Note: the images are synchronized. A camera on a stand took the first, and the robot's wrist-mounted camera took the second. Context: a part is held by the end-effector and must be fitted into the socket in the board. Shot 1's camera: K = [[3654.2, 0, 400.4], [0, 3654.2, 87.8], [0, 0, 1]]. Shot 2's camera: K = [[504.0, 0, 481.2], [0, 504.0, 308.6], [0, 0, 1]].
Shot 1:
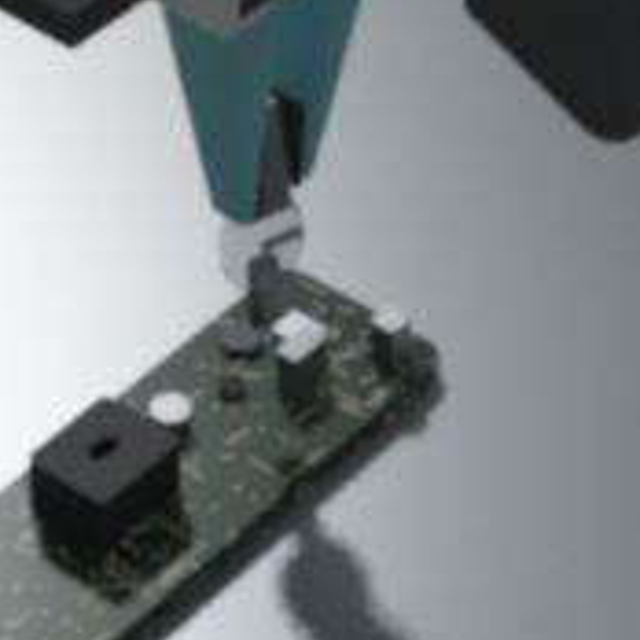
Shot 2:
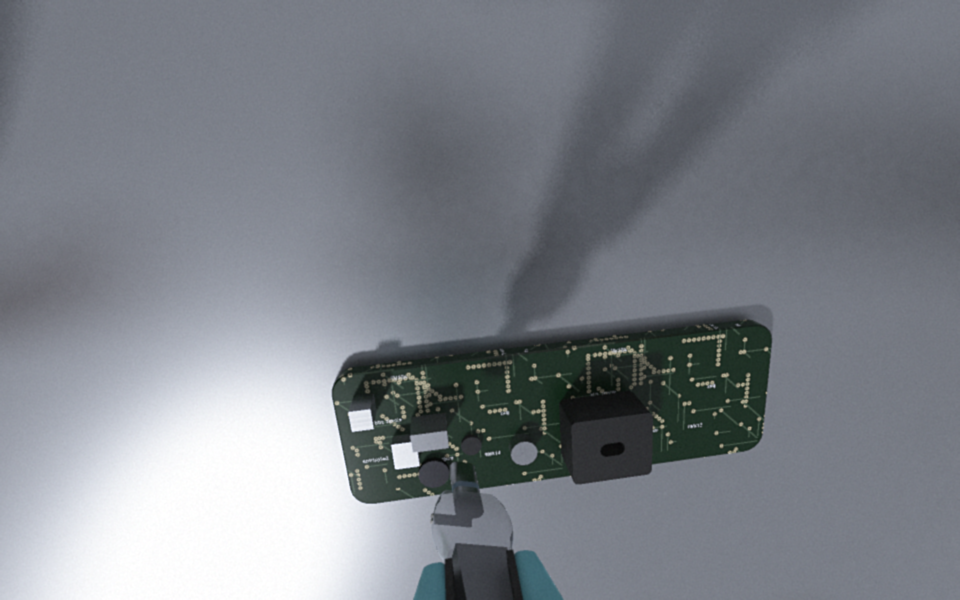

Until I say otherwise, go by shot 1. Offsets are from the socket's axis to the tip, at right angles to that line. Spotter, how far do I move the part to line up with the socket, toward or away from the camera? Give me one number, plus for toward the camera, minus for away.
+22.7 mm

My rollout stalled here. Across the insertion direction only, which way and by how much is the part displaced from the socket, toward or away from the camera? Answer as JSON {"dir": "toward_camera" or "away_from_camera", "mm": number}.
{"dir": "away_from_camera", "mm": 22.7}

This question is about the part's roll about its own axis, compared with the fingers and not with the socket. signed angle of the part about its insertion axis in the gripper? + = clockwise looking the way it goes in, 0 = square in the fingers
+18°

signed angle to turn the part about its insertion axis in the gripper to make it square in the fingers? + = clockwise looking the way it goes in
-18°

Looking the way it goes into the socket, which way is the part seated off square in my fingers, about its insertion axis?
Clockwise

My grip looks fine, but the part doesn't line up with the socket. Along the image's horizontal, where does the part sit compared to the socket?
To the right of it.

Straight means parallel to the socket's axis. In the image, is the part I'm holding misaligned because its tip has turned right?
Yes

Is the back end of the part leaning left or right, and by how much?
Left, 3°

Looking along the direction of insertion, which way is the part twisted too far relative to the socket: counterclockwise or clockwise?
clockwise

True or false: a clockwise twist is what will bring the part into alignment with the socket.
False

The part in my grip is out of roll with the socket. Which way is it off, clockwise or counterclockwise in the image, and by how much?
Clockwise, by 18°.
